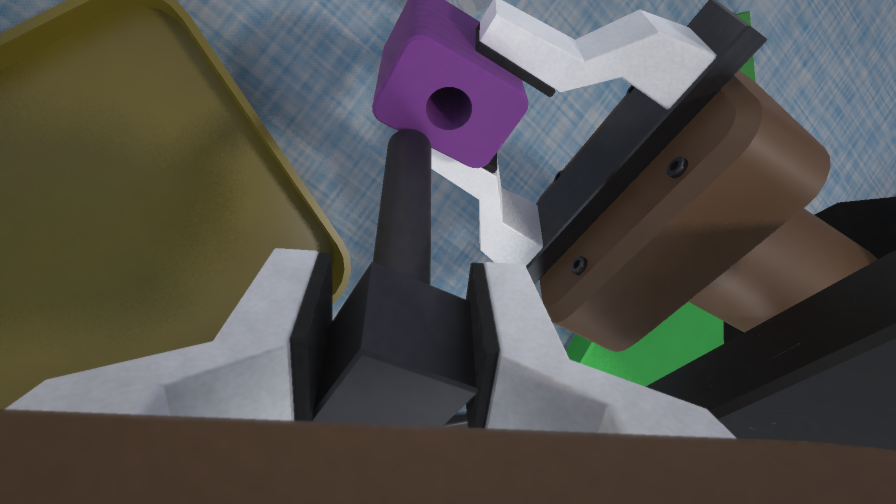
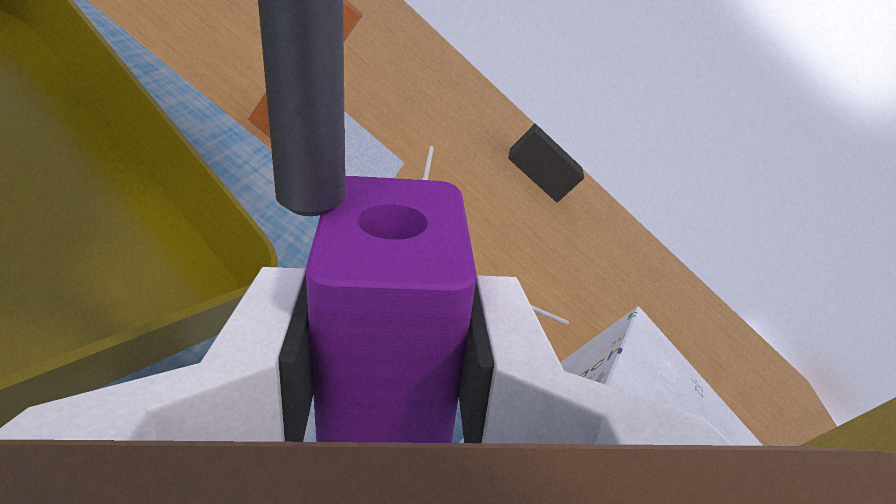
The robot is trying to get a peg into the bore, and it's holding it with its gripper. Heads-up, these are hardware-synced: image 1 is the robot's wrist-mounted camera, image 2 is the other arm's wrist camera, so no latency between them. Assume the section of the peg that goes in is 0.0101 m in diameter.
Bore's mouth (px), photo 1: x=449, y=109
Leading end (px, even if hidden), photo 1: x=409, y=145
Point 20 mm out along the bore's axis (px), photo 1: x=451, y=155
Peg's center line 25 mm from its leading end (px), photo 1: x=405, y=208
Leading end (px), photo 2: x=311, y=205
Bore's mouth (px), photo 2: x=392, y=221
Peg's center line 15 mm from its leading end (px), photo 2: x=306, y=107
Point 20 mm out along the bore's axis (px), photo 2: x=398, y=85
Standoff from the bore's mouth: 0 mm
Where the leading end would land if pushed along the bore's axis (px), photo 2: x=311, y=205
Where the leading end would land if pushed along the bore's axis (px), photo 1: x=409, y=144

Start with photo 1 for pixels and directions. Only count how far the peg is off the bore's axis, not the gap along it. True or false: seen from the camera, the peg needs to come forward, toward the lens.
True

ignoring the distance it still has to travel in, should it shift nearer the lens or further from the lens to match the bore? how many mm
nearer the lens, 9 mm
